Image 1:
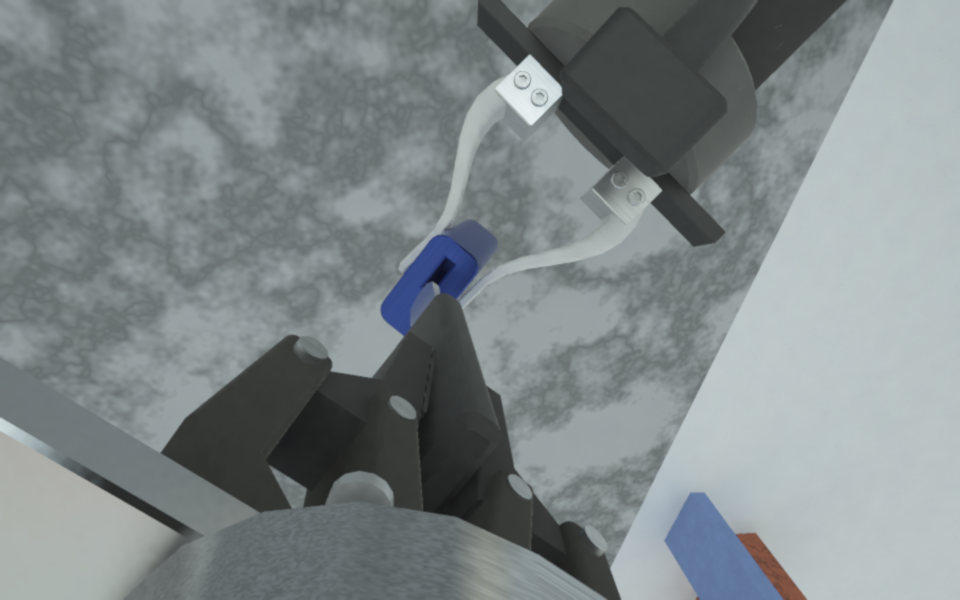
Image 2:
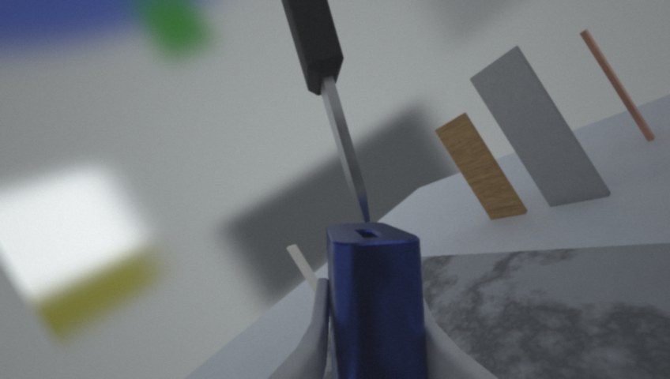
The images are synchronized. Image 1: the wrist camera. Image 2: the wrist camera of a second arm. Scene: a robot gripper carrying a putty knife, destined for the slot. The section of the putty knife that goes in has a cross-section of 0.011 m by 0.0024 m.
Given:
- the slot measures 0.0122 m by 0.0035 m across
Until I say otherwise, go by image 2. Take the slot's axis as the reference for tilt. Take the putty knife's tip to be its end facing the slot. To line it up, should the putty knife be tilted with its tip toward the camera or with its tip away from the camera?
Tilt it 9° with its tip toward the camera.

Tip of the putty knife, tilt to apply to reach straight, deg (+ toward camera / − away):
9°

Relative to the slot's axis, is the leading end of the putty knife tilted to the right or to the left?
Right

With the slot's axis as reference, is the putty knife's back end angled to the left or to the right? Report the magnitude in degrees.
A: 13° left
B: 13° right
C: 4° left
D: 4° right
A

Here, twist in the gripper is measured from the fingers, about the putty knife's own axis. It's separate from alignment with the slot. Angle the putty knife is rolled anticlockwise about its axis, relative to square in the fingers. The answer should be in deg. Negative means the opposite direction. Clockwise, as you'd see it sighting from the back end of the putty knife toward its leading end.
0

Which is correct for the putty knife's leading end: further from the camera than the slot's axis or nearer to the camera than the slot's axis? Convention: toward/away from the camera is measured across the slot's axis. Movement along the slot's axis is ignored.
Further
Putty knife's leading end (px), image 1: [423, 290]
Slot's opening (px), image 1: [437, 276]
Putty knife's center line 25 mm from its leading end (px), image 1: [426, 315]
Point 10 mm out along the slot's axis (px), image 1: [430, 282]
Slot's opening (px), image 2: [368, 232]
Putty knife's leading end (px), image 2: [365, 220]
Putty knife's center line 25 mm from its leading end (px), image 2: [337, 124]
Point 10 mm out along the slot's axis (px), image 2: [366, 189]
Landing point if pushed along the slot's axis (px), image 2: [366, 229]
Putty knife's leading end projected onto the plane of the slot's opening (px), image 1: [425, 289]

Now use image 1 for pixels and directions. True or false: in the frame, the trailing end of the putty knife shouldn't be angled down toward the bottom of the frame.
True

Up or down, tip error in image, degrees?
Up 4°
